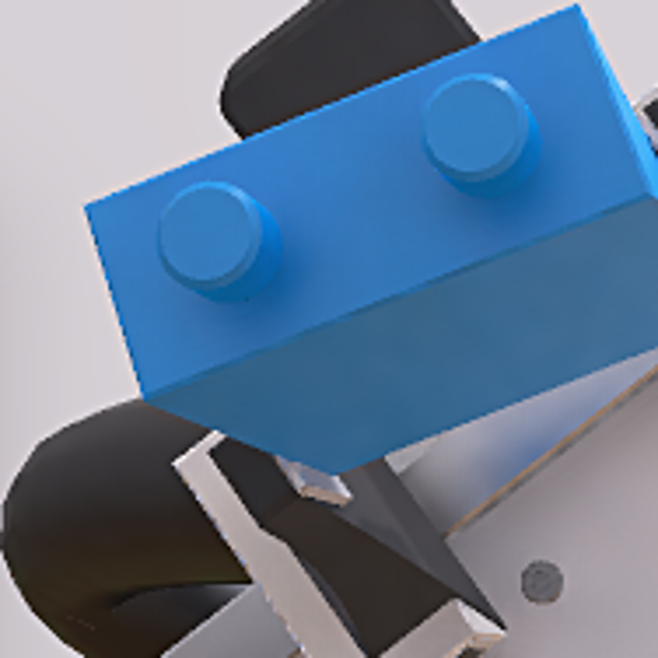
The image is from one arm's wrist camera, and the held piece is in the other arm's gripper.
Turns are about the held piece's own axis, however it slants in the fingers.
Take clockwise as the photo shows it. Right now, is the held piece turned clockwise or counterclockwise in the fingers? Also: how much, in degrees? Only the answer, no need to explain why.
17° clockwise

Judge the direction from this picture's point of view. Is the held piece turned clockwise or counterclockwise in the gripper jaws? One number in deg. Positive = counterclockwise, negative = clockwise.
-17
